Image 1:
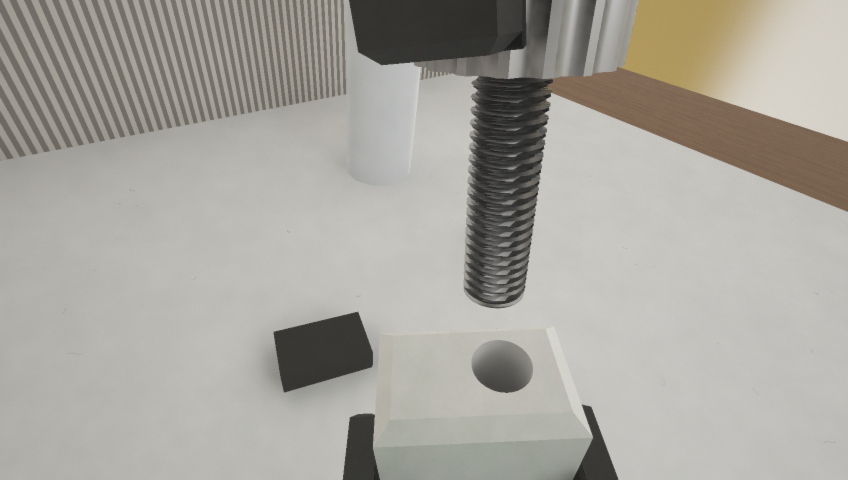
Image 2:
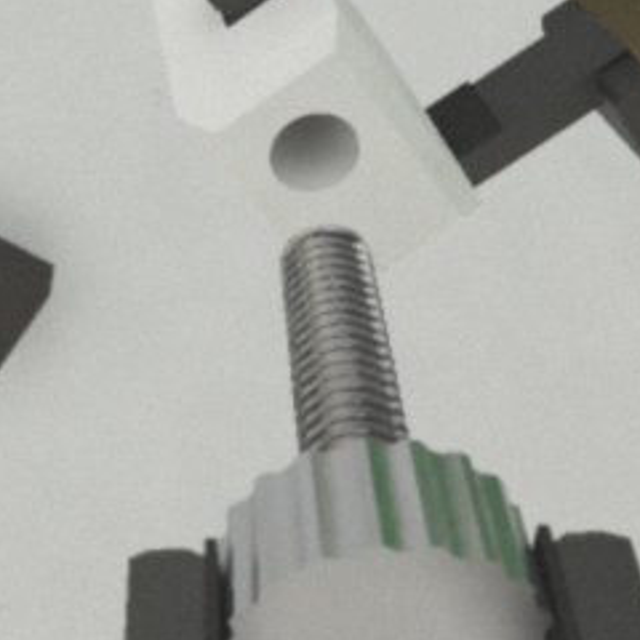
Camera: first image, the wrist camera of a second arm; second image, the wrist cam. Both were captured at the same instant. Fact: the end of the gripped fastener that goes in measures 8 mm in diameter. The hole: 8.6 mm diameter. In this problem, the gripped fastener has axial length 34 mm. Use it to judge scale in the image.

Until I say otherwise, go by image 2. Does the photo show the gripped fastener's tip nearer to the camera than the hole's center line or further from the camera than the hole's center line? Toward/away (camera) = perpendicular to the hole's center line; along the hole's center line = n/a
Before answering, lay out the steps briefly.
Image 2: tip at (325, 259), hole at (314, 153)
Image 1: tip at (493, 289), hole at (501, 364)
Let g be the gap along the axis, d the offset away from image 2's camera, and s the offset to the right in image 2
s ≈ -2.5 mm
In image 2 it looks 8.6 mm out along the axis: 0.55 g + 0.84 d + 0.02 s = 8.6
In image 1 it looks -2.5 mm across the axis (right is positive): -1.0 d + 0.04 s = -2.5
Solving: g = 12.1 mm, d = 2.4 mm
Final answer: Further
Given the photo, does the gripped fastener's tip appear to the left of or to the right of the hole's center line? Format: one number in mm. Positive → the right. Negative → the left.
-2.5
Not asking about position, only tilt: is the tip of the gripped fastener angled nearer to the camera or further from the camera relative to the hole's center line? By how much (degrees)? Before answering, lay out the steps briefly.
If it were straight, the gripped fastener would be seen about 39° from end-on
It's seen about 41° from end-on
Its tail end leans 41 - 39 = 2° further from the camera, so its tip points nearer to the camera
Final answer: Nearer, 2°
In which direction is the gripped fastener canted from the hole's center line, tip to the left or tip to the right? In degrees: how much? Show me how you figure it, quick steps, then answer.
Tip at (325, 259)
30 mm back along its center line: (375, 582)
If it were straight, that would be at (434, 556)
The difference has a component of 65.2 px to the left
At about 16.49 px/mm, that's 65.2 / 16.49 = 4.0 mm
Its tail end leans asin(4.0 / 30) = 8° that way, so its tip points to the right
Final answer: Right, 8°
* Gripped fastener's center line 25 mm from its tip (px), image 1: (511, 86)
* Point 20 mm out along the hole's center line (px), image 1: (518, 258)
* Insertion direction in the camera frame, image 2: [-0.14, -0.43, 0.89]
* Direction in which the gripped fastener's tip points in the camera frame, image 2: [-0.02, -0.49, 0.87]
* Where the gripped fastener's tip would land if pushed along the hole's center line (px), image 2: (297, 183)
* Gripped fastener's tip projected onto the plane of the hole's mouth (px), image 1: (486, 347)
